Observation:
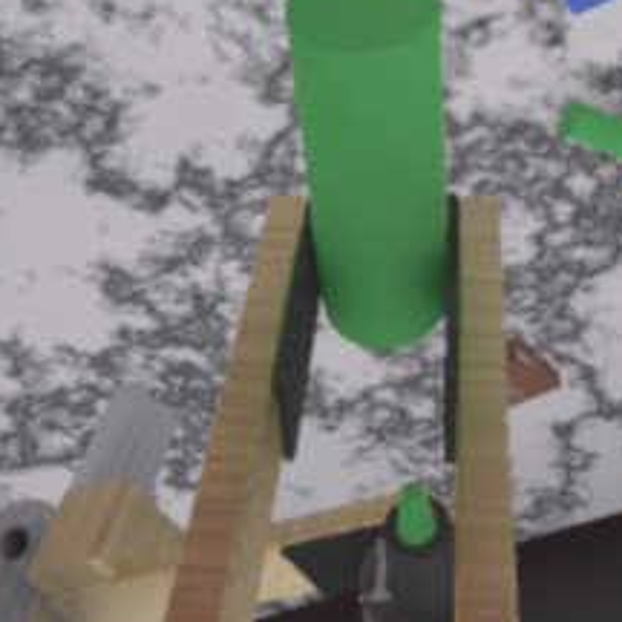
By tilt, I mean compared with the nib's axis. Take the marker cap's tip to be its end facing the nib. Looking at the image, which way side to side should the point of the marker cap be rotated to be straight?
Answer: Right

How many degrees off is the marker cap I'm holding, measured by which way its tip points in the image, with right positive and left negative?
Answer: -3°

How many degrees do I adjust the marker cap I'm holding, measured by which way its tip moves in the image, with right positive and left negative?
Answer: 3°

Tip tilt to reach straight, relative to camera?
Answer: 8° toward the camera.

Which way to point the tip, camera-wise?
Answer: Toward the camera.

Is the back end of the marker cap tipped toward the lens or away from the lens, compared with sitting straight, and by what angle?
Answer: Toward the lens, 8°

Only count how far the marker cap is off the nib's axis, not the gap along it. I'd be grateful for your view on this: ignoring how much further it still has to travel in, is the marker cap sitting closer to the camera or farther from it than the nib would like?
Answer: farther
